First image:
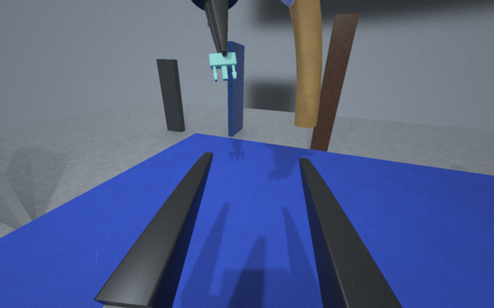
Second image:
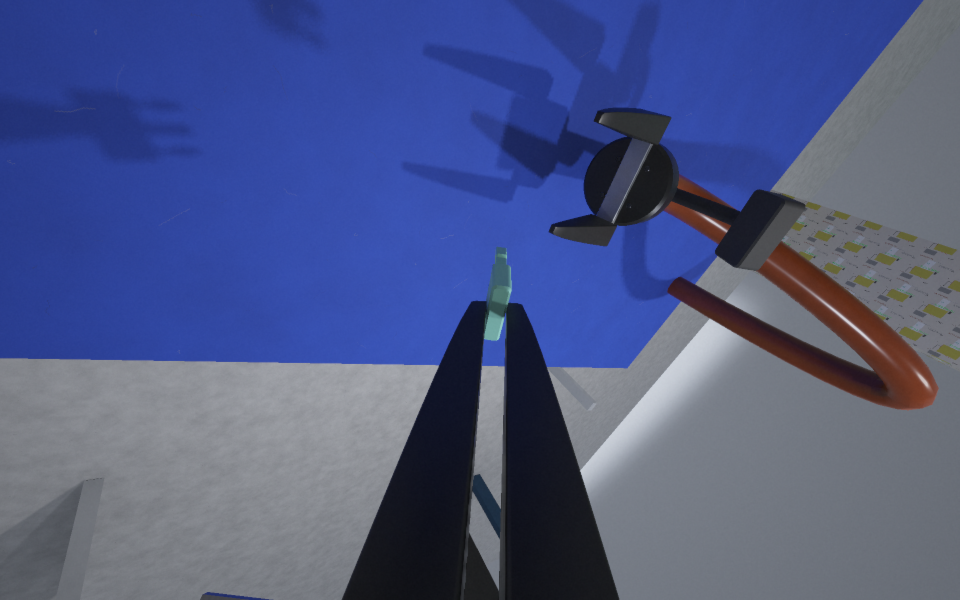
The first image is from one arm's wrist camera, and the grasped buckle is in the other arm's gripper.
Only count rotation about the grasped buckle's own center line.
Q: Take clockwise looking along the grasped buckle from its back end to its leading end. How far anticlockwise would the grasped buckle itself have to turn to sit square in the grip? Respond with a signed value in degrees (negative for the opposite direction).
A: +7
